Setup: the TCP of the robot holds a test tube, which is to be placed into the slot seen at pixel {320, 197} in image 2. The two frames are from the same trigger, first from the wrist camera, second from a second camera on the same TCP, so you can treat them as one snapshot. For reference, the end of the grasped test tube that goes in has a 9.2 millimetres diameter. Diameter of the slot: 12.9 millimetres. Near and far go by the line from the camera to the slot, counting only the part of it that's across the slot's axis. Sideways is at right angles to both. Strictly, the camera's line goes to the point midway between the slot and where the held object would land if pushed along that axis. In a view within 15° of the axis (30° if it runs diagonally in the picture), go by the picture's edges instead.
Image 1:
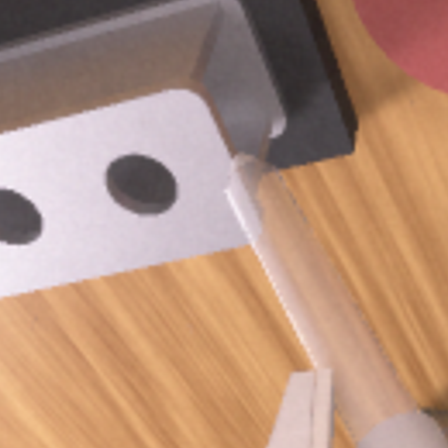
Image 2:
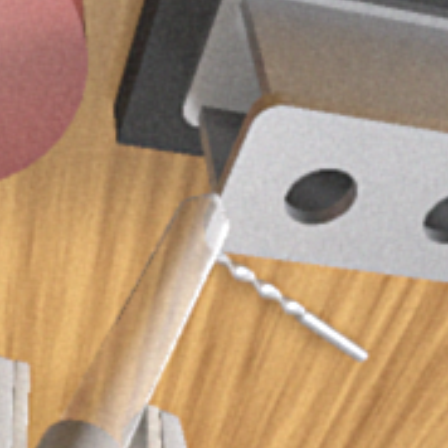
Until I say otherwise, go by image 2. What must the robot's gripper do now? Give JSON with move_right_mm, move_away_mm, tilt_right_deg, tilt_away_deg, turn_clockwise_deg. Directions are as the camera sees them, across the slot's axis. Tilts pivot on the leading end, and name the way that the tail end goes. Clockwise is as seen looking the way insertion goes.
{"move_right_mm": 17.9, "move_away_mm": 8.5, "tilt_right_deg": 17, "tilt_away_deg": 19, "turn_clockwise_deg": 0}
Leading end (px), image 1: [239, 159]
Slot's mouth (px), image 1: [141, 185]
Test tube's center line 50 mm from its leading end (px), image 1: [344, 350]
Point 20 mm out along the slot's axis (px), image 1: [113, 257]
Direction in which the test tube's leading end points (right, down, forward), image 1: [-0.37, -0.66, 0.66]
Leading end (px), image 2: [212, 198]
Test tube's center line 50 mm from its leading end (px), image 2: [126, 369]
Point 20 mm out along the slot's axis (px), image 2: [343, 279]
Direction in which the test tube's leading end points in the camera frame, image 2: [0.32, -0.62, 0.71]
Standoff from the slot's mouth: 2.3 mm
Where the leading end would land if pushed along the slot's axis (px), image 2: [210, 189]
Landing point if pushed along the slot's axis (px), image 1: [241, 152]
